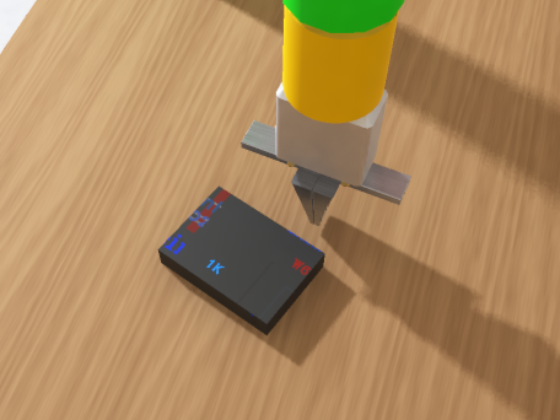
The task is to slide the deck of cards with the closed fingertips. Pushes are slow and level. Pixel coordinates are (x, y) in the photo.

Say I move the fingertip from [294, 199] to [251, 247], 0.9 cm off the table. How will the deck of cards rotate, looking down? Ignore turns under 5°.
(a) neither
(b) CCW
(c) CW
a
